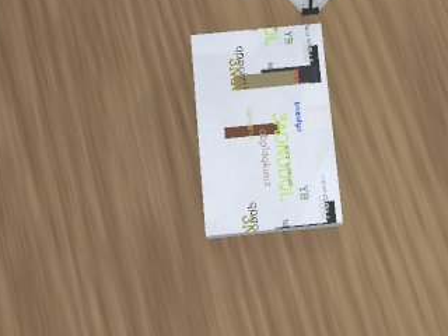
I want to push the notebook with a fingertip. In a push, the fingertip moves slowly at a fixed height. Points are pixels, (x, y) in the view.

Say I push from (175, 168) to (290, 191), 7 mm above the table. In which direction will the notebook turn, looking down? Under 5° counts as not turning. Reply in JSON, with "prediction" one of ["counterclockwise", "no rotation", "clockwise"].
{"prediction": "counterclockwise"}
